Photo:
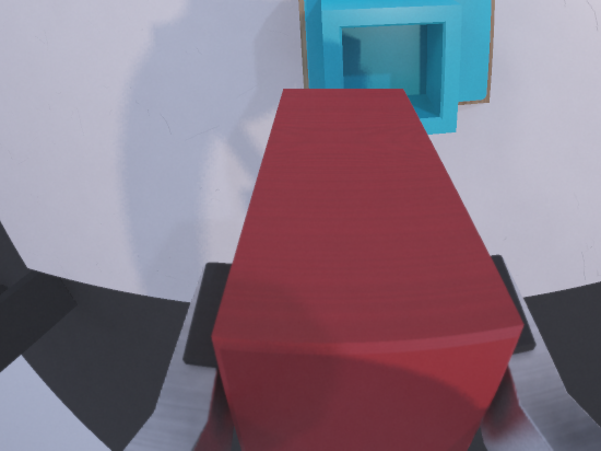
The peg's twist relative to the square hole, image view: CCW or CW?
CW
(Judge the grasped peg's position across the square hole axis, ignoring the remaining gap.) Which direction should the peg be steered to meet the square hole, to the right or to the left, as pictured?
It should be steered to the right.
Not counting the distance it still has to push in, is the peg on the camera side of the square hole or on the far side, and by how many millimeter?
On the far side, 7.0 mm.
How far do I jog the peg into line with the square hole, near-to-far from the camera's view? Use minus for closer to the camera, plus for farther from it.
-7.0 mm
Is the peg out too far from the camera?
Yes
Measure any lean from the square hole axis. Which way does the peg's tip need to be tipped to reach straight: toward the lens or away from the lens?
Toward the lens, by 3°.
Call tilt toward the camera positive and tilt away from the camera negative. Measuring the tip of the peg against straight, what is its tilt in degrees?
-3°
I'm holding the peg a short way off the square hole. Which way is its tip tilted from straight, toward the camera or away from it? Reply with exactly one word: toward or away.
away
